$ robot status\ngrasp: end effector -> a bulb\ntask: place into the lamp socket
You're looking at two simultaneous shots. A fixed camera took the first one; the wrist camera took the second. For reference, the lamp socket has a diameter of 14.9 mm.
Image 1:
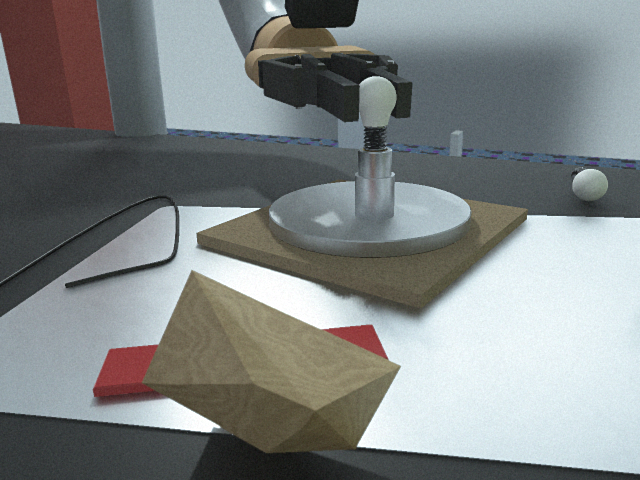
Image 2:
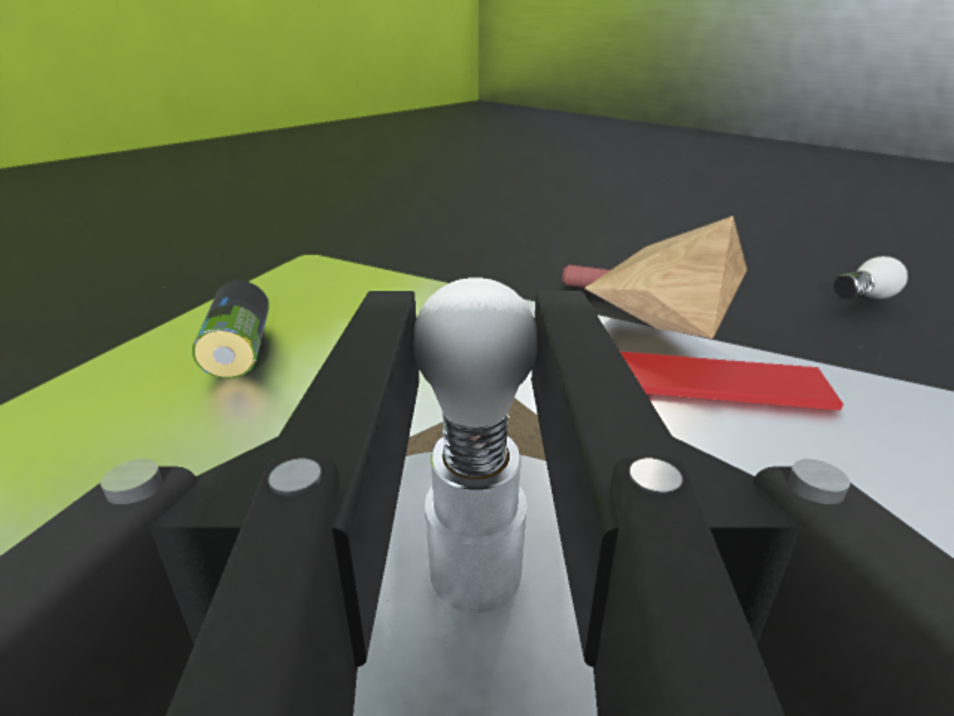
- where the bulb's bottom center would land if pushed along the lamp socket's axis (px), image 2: [475, 456]
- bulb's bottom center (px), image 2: [475, 455]
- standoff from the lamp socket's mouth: 0.2 mm
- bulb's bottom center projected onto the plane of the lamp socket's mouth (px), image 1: [375, 149]
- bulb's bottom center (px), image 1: [375, 148]
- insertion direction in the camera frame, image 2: [0.00, 0.84, 0.54]
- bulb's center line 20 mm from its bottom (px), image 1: [375, 114]
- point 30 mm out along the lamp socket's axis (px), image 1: [375, 96]
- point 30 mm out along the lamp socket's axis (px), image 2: [476, 337]
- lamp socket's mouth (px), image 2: [476, 454]
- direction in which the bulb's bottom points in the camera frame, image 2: [0.00, 0.84, 0.54]
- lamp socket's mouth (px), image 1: [375, 149]
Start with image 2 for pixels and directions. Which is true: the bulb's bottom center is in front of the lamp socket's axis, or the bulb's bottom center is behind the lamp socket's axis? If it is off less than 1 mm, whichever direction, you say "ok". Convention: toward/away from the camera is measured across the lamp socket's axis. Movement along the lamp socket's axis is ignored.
ok
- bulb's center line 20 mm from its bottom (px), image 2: [475, 380]
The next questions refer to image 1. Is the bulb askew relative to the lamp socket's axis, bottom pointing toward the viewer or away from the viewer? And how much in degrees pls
0°
